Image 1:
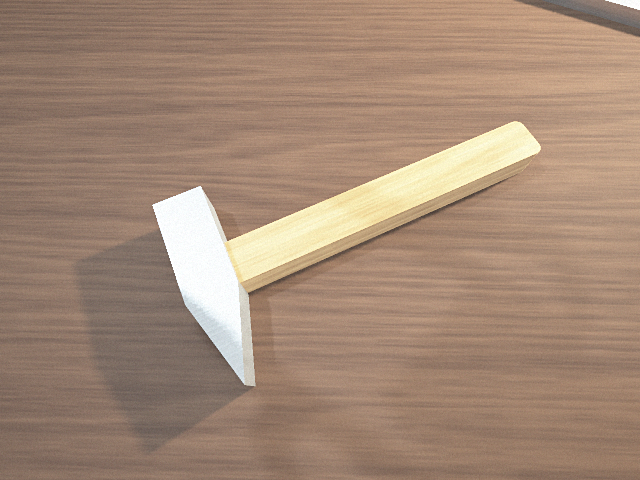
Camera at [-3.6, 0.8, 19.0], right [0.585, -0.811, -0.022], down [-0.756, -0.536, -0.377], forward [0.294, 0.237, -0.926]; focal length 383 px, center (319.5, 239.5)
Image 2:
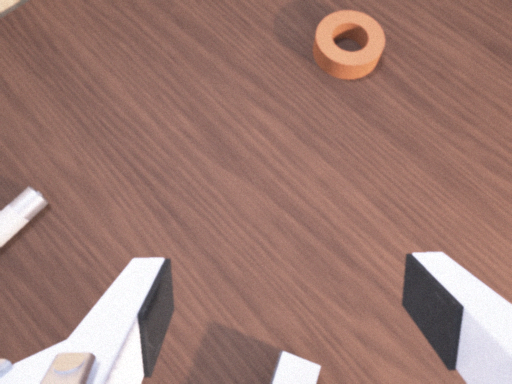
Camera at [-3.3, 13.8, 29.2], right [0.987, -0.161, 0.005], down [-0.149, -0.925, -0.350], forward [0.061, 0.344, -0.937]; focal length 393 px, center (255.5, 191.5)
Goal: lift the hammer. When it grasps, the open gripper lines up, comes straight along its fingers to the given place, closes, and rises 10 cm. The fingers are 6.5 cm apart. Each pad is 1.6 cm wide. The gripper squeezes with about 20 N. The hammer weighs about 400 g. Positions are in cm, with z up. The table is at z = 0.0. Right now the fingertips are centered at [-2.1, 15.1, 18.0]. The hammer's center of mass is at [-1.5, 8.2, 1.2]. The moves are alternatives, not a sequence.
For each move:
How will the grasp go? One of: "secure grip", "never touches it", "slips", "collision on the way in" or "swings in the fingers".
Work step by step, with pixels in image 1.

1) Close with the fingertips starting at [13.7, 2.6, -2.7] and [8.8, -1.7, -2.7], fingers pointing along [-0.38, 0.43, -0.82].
Open fingertips: [456, 152] and [480, 242]
Their height above the table: -2.7 cm
Way in: a finger hits the table at [557, 235].
Answer: collision on the way in

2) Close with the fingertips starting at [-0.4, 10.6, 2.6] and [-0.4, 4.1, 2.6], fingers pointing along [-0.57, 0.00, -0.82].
Open fingertips: [200, 209] and [309, 286]
Their height above the table: 2.6 cm
Way in: a finger hits the hammer at [198, 188].
Answer: collision on the way in

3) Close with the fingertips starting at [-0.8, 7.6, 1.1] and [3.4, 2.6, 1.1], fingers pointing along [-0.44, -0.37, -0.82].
Open fingertips: [249, 260] and [379, 249]
Their height above the table: 1.1 cm
Way in: a finger hits the hammer at [221, 240].
Answer: collision on the way in
